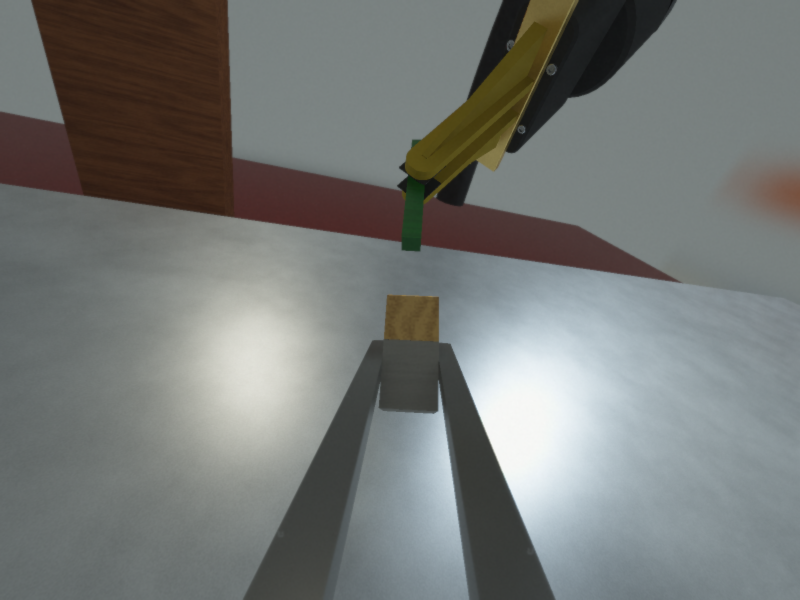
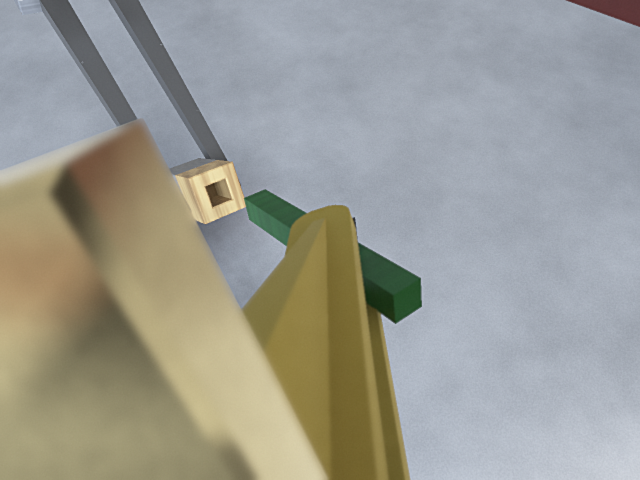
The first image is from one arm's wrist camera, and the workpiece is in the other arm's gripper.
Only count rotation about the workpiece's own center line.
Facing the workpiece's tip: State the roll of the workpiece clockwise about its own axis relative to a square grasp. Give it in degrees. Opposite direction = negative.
-6
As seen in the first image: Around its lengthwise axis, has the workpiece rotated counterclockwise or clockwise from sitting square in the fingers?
Counterclockwise
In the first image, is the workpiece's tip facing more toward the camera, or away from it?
Toward
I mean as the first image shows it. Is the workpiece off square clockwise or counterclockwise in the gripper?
Counterclockwise
